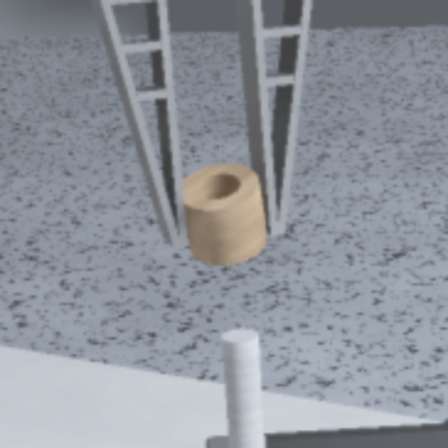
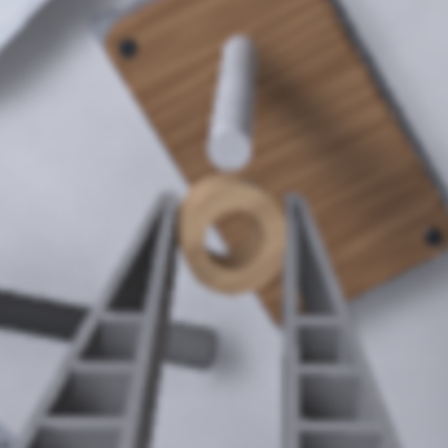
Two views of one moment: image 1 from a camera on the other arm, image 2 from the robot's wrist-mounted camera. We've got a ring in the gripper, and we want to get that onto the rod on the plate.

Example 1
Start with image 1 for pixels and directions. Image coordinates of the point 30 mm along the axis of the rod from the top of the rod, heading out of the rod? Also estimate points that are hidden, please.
(231, 192)
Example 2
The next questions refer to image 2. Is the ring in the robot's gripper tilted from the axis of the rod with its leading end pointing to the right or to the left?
left
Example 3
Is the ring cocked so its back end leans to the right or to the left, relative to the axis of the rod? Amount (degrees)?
7.6° right
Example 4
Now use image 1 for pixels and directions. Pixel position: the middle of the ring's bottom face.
(228, 242)
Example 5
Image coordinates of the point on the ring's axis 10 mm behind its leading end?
(221, 202)
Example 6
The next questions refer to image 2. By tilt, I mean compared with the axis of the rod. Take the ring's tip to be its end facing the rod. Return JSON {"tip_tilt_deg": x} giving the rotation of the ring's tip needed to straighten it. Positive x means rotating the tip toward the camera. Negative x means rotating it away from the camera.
{"tip_tilt_deg": 17.7}
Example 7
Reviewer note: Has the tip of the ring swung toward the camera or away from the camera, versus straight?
The tip has swung 17.7° away from the camera.
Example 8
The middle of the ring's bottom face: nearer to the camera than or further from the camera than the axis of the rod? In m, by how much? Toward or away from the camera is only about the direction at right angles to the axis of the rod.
0.0048 m further
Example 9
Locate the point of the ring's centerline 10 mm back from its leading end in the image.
(232, 235)
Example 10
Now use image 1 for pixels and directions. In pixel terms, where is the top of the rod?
(240, 335)
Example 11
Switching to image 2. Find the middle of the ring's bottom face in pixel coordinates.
(224, 224)
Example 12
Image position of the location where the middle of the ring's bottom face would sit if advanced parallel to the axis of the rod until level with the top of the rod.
(229, 175)
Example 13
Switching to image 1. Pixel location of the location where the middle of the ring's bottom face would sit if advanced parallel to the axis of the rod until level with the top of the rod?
(234, 327)
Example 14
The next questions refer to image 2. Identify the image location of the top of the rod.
(229, 150)
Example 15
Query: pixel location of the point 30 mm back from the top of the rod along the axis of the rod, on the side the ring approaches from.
(220, 230)
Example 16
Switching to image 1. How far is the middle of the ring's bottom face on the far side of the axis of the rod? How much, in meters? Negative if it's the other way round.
0.0047
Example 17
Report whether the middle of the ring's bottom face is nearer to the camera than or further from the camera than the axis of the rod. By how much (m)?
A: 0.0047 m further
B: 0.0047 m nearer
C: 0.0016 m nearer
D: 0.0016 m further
A
